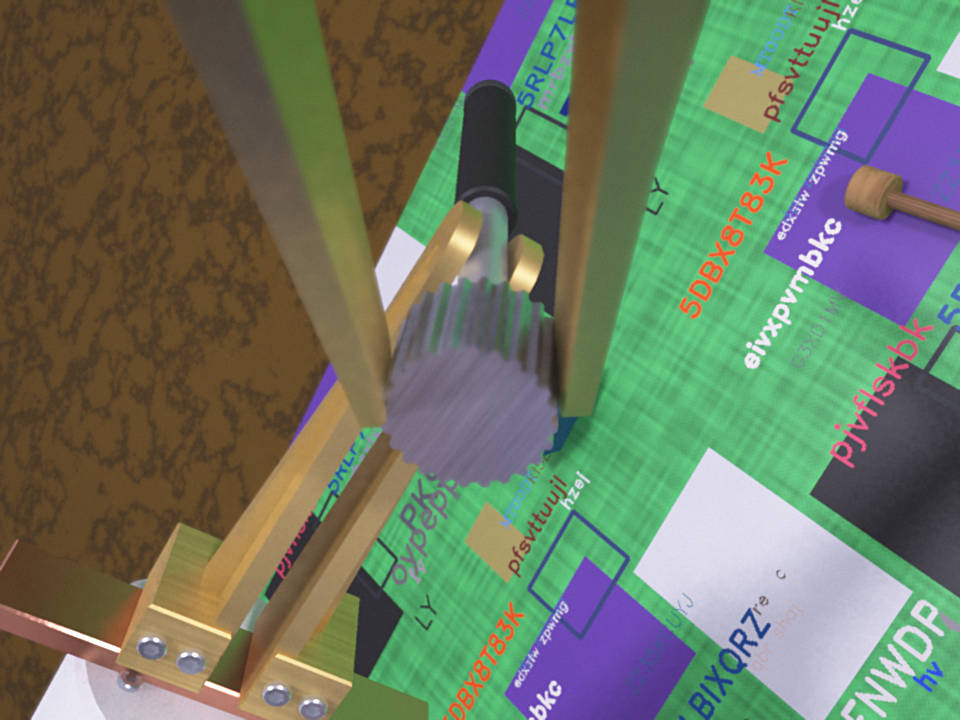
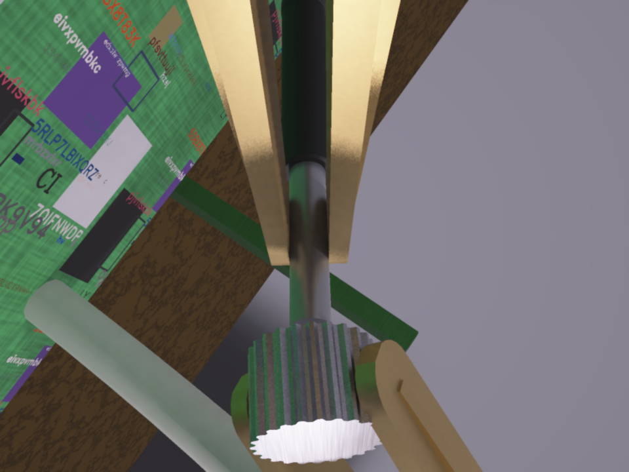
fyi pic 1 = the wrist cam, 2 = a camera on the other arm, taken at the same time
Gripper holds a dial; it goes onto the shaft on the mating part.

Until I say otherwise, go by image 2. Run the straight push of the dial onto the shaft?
No. Swing the dial's tail end 3.3° left and 2.4° to the far side, pivoting on its leading end. Then guide it straight on.

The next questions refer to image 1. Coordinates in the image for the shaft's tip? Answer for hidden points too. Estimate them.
(480, 329)

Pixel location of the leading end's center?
(480, 347)

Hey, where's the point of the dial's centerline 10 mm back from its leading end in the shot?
(473, 386)

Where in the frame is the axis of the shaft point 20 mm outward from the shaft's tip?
(476, 407)

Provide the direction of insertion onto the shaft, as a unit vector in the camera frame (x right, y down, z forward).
[0.02, -0.56, 0.82]

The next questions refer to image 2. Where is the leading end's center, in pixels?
(310, 351)

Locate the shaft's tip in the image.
(310, 327)

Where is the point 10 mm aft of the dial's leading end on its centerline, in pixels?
(315, 400)

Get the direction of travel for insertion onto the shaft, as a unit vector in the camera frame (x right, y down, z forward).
[-0.02, -0.84, 0.54]

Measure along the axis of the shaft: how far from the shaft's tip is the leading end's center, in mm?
5.0 mm

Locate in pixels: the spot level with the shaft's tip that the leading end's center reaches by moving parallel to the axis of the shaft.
(310, 327)

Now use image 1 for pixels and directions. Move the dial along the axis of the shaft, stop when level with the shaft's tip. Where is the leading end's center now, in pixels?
(480, 329)
